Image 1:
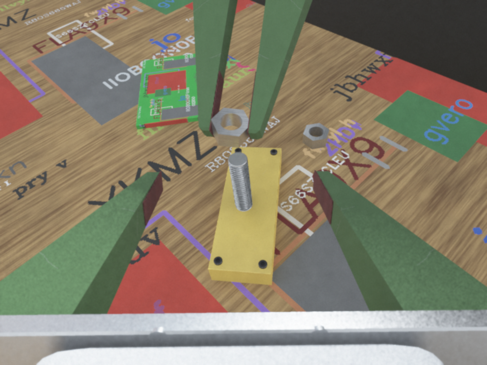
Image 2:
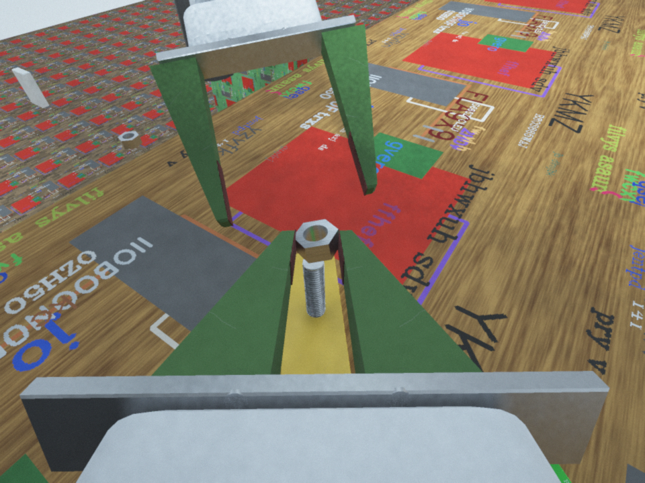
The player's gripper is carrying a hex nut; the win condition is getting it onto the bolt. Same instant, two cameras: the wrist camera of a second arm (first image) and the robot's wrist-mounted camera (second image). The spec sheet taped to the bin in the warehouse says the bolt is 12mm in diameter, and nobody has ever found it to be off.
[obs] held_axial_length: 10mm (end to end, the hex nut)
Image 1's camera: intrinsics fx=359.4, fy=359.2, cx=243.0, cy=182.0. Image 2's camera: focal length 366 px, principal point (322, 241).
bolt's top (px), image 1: (237, 158)
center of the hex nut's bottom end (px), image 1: (231, 133)
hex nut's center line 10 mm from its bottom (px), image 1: (231, 121)
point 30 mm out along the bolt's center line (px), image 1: (232, 120)
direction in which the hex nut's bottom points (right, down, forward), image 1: [-0.04, 0.54, 0.84]
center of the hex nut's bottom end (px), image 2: (318, 248)
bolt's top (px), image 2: (313, 261)
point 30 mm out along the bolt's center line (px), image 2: (310, 220)
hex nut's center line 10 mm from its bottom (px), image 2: (315, 233)
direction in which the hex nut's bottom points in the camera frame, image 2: [0.16, 0.75, 0.65]
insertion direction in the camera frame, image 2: [0.02, 0.69, 0.72]
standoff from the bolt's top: 15.3 mm
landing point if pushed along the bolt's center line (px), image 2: (319, 268)
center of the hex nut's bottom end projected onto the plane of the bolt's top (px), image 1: (233, 152)

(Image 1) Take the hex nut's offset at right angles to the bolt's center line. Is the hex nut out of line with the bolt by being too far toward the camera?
No

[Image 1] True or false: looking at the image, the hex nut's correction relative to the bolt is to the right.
True

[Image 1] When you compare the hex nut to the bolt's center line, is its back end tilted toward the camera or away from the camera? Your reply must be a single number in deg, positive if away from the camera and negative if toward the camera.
-7

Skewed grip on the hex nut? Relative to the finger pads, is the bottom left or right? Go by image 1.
left

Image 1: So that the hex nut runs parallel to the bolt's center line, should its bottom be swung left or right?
right

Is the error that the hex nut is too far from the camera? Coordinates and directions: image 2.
No

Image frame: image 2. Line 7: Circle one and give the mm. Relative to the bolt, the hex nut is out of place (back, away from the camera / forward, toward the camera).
Forward, toward the camera, 4.9 mm
